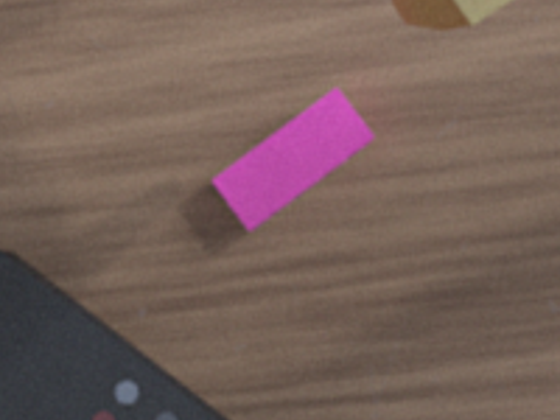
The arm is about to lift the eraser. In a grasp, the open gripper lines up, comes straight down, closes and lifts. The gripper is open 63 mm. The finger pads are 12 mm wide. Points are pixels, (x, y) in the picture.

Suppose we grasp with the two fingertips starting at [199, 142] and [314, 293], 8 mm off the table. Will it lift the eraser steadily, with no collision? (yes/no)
yes
